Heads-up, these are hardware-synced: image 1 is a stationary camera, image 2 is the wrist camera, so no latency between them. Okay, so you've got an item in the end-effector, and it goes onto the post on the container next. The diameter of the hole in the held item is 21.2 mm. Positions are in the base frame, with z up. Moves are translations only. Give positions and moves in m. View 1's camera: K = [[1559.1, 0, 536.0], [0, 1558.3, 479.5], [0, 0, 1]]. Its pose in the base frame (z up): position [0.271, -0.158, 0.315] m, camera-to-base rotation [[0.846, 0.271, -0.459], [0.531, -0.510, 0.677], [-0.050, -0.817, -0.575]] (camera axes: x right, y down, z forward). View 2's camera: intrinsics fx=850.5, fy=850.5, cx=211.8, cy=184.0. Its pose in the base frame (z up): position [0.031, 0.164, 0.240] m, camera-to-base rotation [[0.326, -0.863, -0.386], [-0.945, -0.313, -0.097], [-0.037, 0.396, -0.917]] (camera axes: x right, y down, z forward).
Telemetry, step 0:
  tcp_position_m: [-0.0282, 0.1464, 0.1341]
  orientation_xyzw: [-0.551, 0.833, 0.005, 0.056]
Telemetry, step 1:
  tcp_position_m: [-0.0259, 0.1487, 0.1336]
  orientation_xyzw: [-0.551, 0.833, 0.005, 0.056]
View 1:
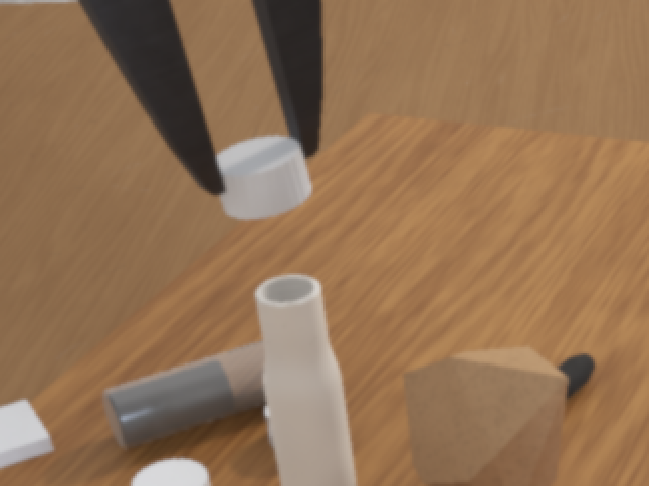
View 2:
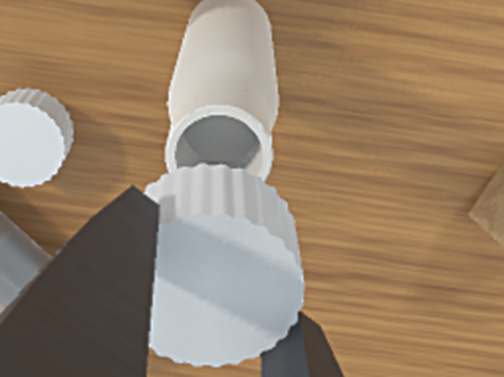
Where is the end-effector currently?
[-0.0259, 0.1487, 0.1336]
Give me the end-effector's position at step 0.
[-0.0282, 0.1464, 0.1341]
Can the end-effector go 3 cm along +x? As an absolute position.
[0.0041, 0.1487, 0.1336]
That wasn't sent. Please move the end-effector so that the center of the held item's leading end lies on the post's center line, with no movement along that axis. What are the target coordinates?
[-0.0241, 0.1488, 0.1336]
